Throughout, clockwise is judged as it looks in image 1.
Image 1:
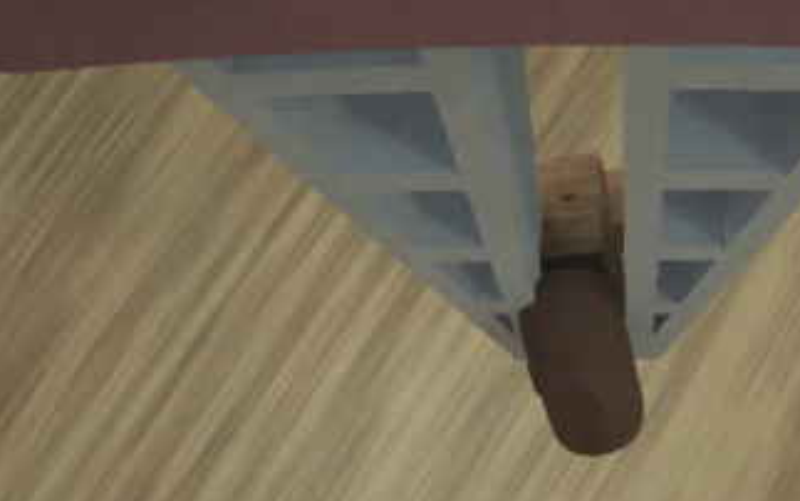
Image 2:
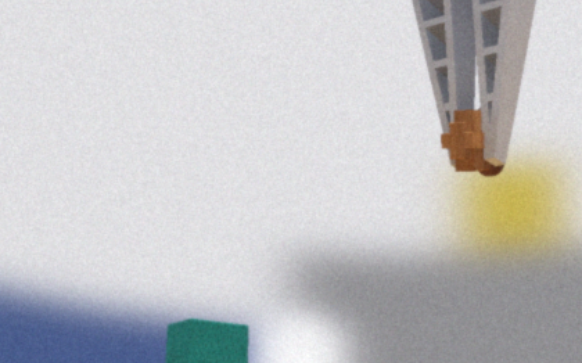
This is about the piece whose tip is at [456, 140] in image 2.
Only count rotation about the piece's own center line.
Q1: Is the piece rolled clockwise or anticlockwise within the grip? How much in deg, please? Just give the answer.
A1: anticlockwise, 8°
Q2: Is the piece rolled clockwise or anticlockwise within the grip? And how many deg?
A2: anticlockwise, 8°
